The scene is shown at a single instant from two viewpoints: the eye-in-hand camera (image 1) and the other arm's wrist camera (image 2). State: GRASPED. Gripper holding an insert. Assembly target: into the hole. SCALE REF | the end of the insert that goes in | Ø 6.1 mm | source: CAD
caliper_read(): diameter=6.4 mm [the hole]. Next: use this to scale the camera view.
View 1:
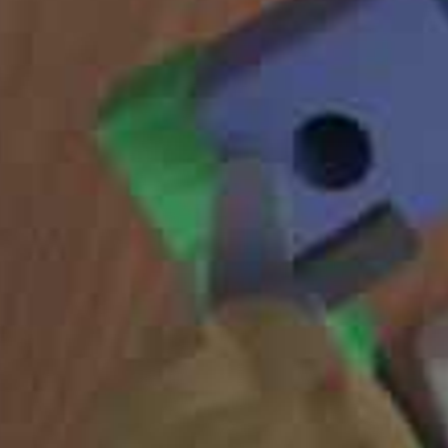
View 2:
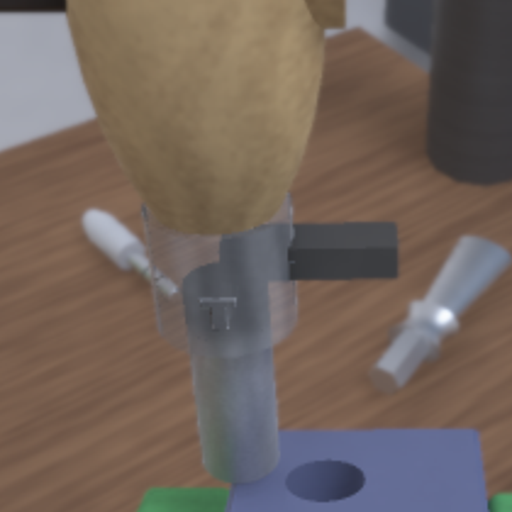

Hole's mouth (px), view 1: [331, 152]
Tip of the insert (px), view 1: [248, 190]
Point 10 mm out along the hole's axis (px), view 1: [325, 200]
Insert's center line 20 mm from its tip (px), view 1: [254, 331]
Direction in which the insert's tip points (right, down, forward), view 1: [-0.10, -0.53, 0.84]
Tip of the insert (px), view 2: [241, 459]
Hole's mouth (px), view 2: [325, 480]
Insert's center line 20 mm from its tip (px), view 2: [220, 238]
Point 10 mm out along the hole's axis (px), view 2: [320, 367]
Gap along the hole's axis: 1.3 mm
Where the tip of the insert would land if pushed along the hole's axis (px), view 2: [242, 473]
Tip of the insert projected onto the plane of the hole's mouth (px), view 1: [250, 184]
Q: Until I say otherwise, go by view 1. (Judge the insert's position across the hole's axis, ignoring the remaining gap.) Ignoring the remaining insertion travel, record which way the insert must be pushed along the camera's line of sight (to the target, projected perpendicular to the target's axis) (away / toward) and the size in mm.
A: Toward, 3.7 mm
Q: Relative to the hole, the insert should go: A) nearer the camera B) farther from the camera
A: A
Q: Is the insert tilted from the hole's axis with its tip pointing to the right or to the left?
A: Left
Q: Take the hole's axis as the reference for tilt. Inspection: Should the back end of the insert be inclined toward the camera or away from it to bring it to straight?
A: The back end should be inclined 6° toward the camera.
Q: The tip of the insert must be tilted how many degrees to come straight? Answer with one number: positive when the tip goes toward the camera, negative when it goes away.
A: -6°
